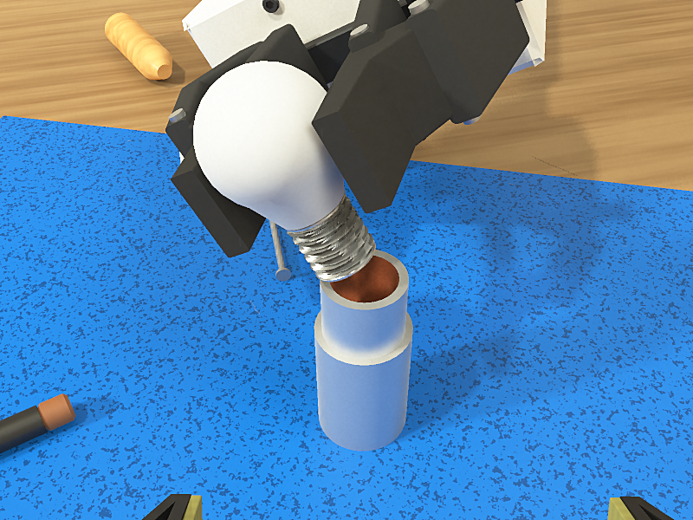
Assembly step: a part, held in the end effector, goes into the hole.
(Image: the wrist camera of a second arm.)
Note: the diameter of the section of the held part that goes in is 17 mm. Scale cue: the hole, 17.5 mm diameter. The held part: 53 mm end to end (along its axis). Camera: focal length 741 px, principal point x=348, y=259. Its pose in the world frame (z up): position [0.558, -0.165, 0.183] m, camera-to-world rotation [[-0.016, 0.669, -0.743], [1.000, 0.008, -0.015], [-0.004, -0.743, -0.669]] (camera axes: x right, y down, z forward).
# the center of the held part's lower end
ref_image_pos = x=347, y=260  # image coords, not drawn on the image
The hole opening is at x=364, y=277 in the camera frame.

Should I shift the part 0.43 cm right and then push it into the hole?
Not yet. Swing the part's upper end 28° right and 9° to the near side, pivoting on its bottom. Then make that move, and guide it straight in.
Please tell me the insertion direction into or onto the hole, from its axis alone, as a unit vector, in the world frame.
[0.00, 0.00, -1.00]
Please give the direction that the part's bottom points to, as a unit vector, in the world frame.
[0.13, 0.47, -0.87]
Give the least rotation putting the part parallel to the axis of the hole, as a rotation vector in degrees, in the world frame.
[-28, 8, 0]
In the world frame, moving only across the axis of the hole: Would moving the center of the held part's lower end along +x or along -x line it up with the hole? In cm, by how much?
+x, 0.01 cm
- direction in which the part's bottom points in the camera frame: [0.47, 0.74, 0.48]
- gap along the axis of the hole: 0.57 cm
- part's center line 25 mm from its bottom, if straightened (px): x=346, y=176
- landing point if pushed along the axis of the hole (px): x=347, y=277
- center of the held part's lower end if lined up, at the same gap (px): x=364, y=260
